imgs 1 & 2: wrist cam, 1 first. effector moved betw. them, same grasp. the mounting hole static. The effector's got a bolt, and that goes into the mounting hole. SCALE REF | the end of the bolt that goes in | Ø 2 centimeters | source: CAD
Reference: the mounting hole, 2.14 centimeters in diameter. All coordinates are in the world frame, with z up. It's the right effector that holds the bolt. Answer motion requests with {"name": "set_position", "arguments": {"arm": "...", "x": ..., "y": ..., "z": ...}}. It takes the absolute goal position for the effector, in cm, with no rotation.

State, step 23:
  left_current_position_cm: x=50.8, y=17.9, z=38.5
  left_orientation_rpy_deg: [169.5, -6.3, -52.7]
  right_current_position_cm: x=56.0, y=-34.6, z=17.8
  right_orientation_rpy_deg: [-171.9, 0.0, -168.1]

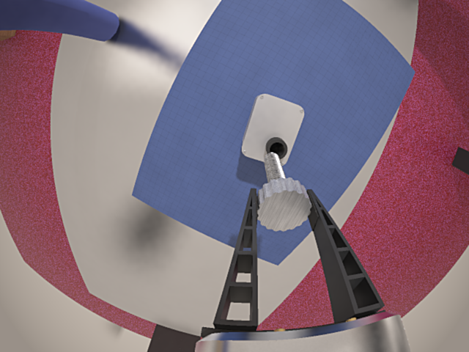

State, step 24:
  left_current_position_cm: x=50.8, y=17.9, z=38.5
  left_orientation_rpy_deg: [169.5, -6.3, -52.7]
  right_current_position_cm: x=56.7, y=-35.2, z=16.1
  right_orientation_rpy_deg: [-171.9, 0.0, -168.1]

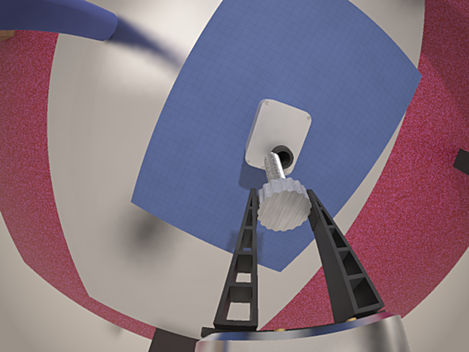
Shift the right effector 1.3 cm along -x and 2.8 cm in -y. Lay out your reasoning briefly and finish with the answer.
Now at x=56.7, y=-35.2, z=16.1
Move by x=-1.3, y=-2.8, z=0.0
x: 56.7 - 1.3 = 55.4
y: -35.2 - 2.8 = -38.0
z: 16.1 + 0.0 = 16.1
So: {"name": "set_position", "arguments": {"arm": "right", "x": 55.4, "y": -38.0, "z": 16.1}}

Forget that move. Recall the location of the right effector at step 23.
x=56.0, y=-34.6, z=17.8

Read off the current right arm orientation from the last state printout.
[-171.9, 0.0, -168.1]
